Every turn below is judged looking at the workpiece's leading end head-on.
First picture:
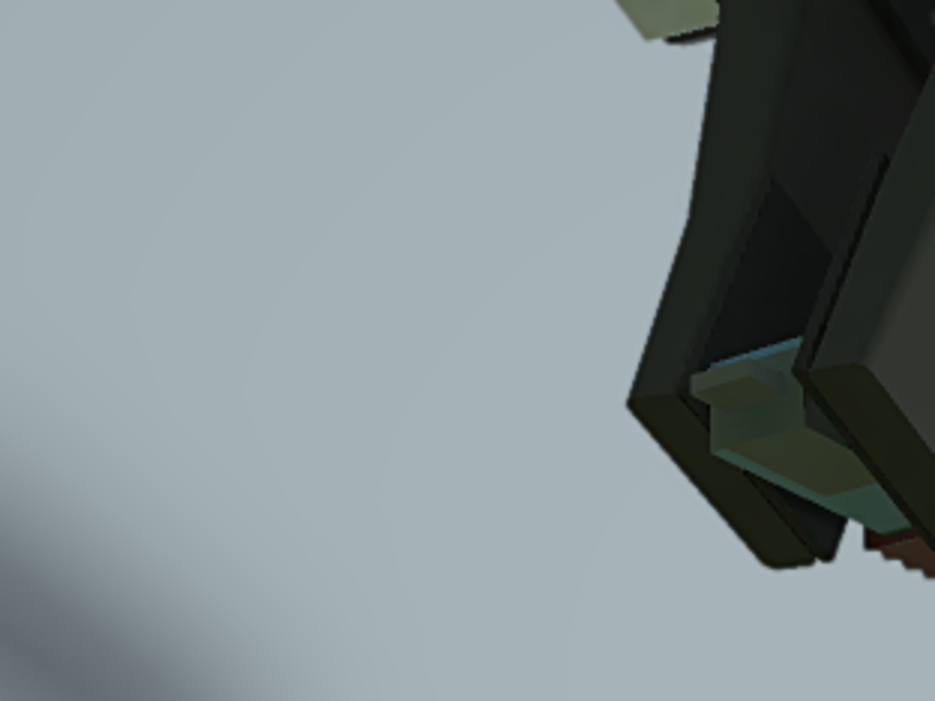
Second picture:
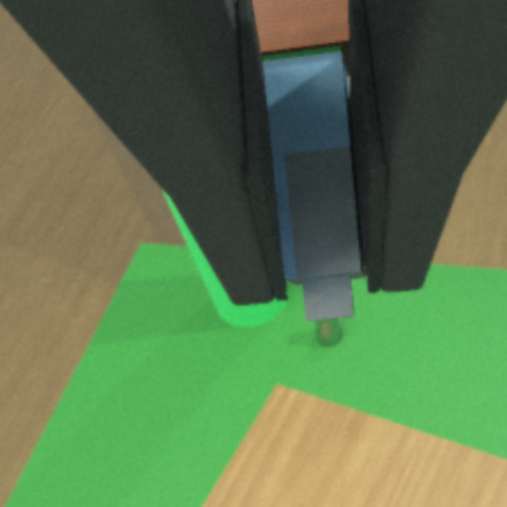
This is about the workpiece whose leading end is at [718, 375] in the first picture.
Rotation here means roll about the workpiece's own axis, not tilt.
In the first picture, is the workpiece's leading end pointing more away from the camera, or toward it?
Toward
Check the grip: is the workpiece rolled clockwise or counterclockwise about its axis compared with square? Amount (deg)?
Counterclockwise, 7 deg
